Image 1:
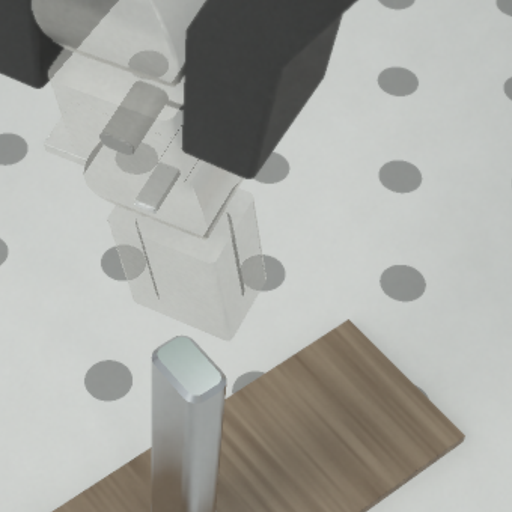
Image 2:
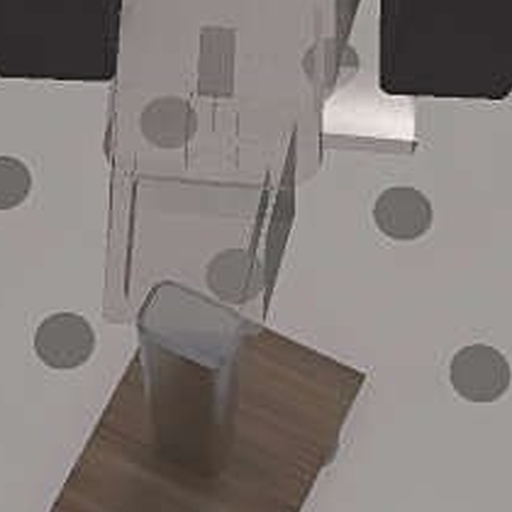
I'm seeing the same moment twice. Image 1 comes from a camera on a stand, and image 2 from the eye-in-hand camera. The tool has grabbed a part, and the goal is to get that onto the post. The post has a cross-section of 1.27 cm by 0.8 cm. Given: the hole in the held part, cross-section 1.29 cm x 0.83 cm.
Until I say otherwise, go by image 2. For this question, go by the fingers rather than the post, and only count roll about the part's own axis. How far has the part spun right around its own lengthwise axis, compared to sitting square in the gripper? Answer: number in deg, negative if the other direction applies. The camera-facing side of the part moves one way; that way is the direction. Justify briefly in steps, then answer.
Across its leading end, its midline runs from [106, 273] to [263, 286]
Square in the fingers, that would run from [106, 273] to [263, 286]
So it's rolled about 0°
Final answer: 0

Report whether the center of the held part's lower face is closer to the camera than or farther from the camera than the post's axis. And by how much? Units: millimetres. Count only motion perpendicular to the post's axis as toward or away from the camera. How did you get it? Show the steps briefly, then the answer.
Image 2: leading end at [185, 279], post at [190, 321]
Image 1: leading end at [199, 289], post at [189, 365]
Let g be the gap along the axis, d the offset away from image 2's camera, and s the offset to the right in image 2
s ≈ -0.5 mm
In image 2 it looks 4.5 mm out along the axis: 0.33 g + 0.95 d = 4.5
In image 1 it looks 11.4 mm out along the axis: 0.54 g - 0.78 d + 0.32 s = 11.4
Solving: g = 18.8 mm, d = -1.8 mm
Final answer: 1.8 mm closer

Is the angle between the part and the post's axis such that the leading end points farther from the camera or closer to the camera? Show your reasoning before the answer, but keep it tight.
Leading end at [185, 279]
30 mm back along its center line: [212, 109]
If it were straight, that would be at [181, 156]
The difference has a component of 48.4 px farther from the camera
At about 10.45 px/mm, that's 48.4 / 10.45 = 4.6 mm
Its tail end leans asin(4.6 / 30) = 9° that way, so its leading end points closer to the camera
Final answer: closer

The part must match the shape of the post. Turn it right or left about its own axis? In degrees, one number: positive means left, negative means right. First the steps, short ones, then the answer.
Across its leading end, its midline runs from [106, 273] to [263, 286]
Matched to the post, that would run from [115, 246] to [256, 313]
So it's rolled about 24° right
Final answer: 24

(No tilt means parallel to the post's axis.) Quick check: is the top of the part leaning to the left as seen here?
No.

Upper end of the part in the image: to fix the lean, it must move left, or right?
left

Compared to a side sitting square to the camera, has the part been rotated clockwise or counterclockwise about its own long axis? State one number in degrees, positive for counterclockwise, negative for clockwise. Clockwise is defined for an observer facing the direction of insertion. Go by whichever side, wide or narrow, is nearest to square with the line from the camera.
5
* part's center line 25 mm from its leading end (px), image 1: [177, 198]
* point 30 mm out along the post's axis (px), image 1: [194, 252]
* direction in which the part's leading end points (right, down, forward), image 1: [0.14, 0.52, 0.84]
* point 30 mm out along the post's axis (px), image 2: [188, 223]
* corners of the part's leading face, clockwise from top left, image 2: [110, 224], [265, 237], [262, 337], [102, 324]
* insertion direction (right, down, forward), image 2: [0.00, 0.28, 0.96]
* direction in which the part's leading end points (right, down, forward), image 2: [-0.09, 0.43, 0.90]
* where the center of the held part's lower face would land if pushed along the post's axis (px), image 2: [186, 335]
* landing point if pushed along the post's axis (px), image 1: [196, 358]

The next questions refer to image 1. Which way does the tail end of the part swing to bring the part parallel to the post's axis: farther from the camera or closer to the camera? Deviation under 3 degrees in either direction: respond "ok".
farther

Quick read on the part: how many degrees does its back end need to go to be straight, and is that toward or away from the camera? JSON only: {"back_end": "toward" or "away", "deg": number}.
{"back_end": "away", "deg": 6}
